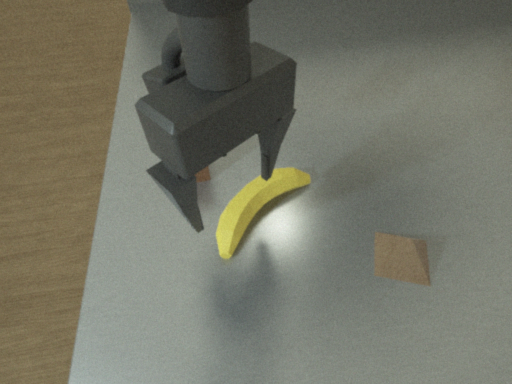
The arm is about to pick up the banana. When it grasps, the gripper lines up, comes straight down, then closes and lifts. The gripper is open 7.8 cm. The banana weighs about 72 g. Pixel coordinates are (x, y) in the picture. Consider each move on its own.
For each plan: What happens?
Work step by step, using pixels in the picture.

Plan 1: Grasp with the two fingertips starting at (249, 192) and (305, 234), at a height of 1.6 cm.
Way in: a finger hits the banana at (248, 184).
Answer: A finger hits the banana on the way in.

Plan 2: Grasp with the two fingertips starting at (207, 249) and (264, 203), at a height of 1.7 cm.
Way in: a finger hits the banana at (261, 200).
Answer: A finger hits the banana on the way in.

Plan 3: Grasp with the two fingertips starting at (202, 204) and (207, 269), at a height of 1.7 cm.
Way in: clear.
Between the pads: nothing. They close 1.0 cm to the side of it.
Answer: The fingers miss it, and close on air.

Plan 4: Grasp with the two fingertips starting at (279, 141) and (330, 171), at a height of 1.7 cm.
Way in: clear.
Between the pads: nothing. They close 1.9 cm to the side of it.
Answer: The fingers miss it, and close on air.
